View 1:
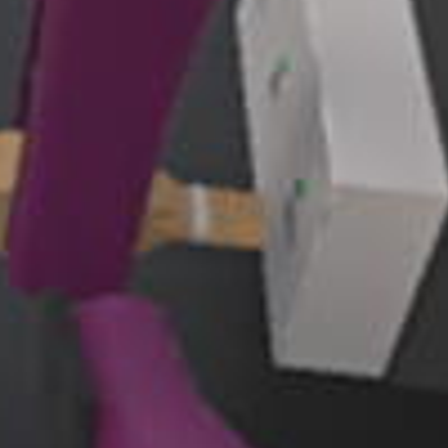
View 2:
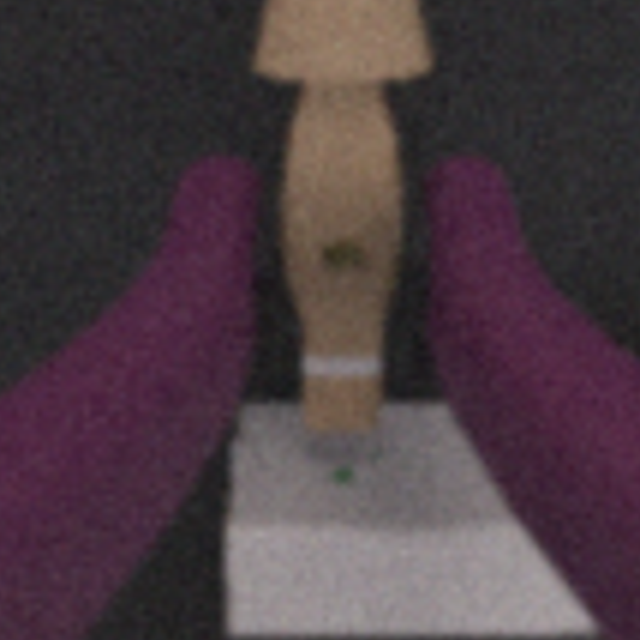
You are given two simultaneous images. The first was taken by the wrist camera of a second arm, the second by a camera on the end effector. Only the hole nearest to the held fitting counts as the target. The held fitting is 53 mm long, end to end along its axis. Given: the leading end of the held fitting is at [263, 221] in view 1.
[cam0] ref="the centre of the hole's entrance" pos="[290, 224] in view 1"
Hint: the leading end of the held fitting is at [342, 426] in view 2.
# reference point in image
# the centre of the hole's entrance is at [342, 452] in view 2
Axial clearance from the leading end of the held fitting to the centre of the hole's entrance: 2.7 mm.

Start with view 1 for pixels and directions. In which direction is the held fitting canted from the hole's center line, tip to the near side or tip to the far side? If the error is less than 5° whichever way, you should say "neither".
neither

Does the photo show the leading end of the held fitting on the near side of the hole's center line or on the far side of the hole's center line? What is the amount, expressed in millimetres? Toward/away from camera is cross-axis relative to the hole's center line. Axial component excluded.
0 mm
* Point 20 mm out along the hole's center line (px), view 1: [85, 201]
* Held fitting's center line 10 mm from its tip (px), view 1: [160, 209]
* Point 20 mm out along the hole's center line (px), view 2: [342, 243]
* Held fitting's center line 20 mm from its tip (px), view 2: [342, 213]
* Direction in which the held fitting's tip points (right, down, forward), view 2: [0.00, 0.93, 0.35]
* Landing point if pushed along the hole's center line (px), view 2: [342, 452]
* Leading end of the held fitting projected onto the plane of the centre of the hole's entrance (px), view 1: [290, 224]
